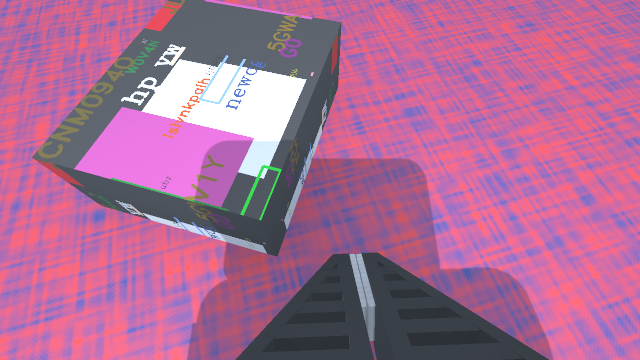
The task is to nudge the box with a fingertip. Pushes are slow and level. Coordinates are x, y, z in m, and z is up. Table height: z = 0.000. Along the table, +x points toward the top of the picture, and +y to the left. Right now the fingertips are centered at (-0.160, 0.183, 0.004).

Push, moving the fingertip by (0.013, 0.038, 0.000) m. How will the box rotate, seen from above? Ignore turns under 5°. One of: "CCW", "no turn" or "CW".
CW
